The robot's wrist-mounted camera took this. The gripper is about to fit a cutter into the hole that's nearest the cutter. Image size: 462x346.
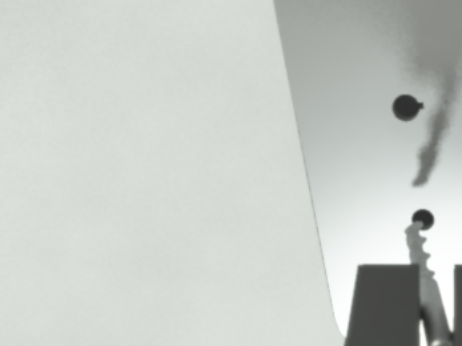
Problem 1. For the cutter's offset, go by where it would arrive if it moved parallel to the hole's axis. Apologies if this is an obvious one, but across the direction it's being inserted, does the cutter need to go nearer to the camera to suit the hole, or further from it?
further
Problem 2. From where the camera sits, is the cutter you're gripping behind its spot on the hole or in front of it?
In front
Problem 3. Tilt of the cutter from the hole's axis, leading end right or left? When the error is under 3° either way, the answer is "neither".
left
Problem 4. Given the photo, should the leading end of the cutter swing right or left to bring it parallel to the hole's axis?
right
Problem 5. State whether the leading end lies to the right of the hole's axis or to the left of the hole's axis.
left
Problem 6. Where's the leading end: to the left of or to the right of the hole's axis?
left
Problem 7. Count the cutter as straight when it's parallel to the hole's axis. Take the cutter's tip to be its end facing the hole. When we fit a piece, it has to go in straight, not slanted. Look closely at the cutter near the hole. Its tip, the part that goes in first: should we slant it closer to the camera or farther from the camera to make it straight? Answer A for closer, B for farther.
A
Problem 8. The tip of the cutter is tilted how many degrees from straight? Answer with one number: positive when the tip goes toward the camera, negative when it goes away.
-5°
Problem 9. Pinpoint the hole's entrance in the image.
[423, 220]
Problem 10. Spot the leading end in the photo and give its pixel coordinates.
[413, 227]
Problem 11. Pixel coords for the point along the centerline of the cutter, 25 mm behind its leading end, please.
[422, 268]
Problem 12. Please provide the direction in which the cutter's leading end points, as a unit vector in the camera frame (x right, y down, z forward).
[-0.06, -0.32, 0.94]
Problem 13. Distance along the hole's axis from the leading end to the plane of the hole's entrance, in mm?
10.0 mm
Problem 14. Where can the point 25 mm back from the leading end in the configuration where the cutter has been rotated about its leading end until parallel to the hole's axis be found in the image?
[399, 275]
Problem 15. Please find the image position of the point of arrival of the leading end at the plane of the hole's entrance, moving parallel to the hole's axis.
[418, 211]
